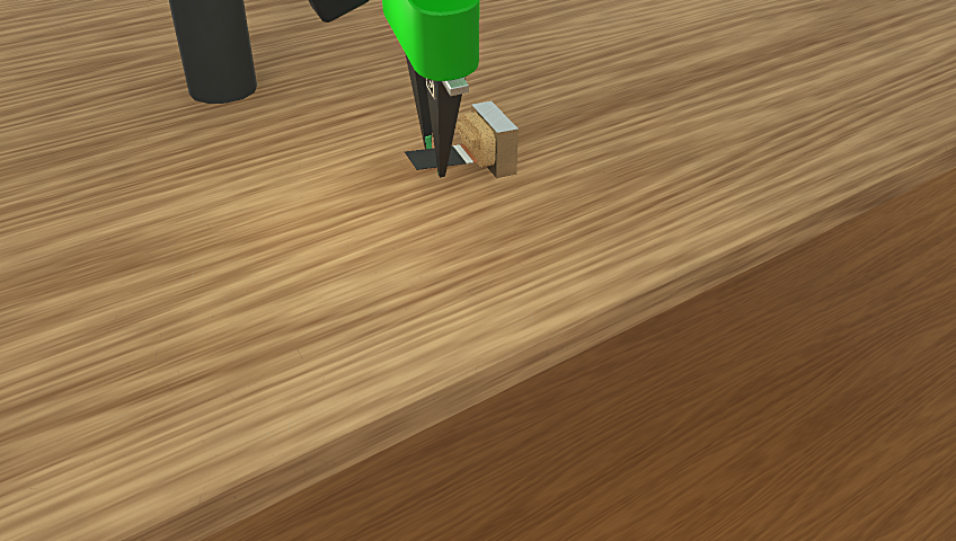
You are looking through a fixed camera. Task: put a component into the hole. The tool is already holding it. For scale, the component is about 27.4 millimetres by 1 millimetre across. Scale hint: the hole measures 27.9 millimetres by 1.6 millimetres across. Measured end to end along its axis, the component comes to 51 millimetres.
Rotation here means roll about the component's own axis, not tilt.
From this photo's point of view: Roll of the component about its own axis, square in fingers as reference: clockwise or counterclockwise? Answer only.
counterclockwise
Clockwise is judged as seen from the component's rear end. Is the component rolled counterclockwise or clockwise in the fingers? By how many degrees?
counterclockwise, 8°
